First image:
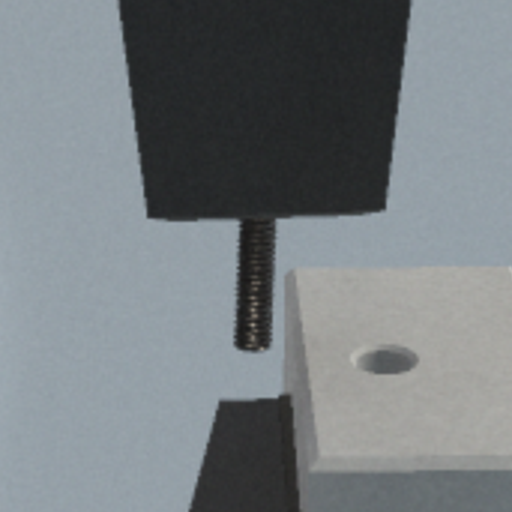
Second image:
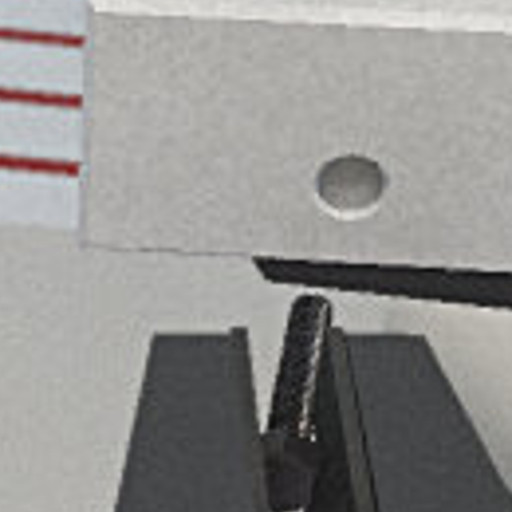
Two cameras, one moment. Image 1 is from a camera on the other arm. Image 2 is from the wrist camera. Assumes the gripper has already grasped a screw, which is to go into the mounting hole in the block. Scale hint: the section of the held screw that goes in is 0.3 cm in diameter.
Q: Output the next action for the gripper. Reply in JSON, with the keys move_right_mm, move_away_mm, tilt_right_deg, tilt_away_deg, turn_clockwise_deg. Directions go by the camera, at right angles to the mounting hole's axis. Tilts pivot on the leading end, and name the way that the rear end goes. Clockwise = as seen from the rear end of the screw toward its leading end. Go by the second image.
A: {"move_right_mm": 2.8, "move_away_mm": -9.7, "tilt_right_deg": 7, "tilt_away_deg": 3, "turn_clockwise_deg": 0}
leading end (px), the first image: (252, 346)
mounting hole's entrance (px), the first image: (384, 358)
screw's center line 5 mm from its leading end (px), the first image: (255, 284)
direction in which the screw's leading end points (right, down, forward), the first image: [-0.03, 0.93, 0.37]
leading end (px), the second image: (312, 309)
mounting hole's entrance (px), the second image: (350, 187)
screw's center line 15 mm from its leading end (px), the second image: (285, 446)
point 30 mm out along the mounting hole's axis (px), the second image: (365, 499)
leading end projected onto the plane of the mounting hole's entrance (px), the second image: (312, 307)
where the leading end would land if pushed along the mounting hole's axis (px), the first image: (252, 350)

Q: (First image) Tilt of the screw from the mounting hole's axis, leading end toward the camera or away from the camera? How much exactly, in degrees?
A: toward, 7°

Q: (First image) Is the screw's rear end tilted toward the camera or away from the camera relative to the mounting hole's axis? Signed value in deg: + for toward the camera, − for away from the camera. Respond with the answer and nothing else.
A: -7
